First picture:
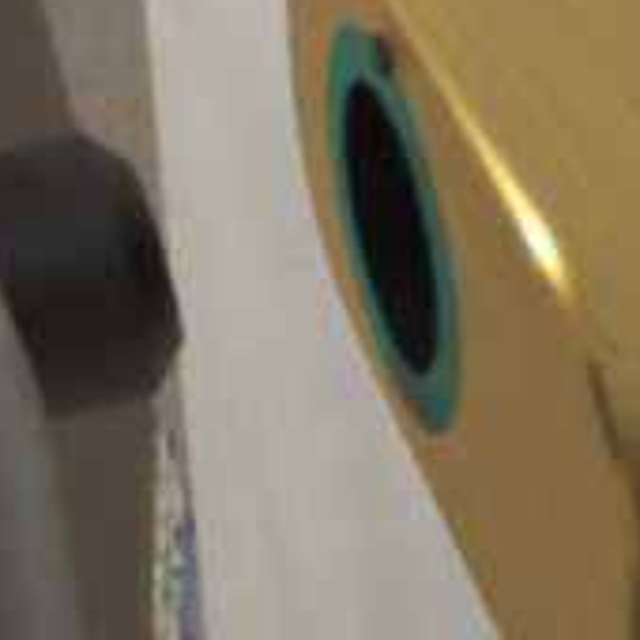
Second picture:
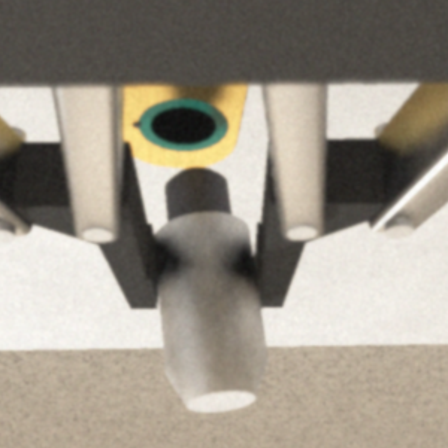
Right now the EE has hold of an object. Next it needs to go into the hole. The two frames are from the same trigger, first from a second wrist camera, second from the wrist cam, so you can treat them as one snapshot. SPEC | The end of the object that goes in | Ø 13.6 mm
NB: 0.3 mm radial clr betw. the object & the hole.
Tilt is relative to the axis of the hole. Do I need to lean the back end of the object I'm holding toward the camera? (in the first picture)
Yes.
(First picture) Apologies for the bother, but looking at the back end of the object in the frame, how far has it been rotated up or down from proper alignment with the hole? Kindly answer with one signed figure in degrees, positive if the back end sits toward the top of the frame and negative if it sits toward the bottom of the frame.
-6°
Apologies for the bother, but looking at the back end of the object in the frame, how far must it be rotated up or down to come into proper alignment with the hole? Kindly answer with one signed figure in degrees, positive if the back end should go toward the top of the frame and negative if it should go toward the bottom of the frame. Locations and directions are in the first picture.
+6°
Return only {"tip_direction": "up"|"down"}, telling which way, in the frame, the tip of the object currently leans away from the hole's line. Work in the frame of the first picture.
{"tip_direction": "up"}
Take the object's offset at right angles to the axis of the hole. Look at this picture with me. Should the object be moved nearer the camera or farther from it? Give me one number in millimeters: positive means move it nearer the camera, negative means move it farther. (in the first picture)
+4.8 mm
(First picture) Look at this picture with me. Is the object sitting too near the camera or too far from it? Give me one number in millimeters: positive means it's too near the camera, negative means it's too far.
-4.8 mm
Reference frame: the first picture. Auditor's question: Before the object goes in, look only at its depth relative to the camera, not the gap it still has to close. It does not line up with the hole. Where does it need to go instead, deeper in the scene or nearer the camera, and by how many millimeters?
Nearer the camera, 4.8 mm
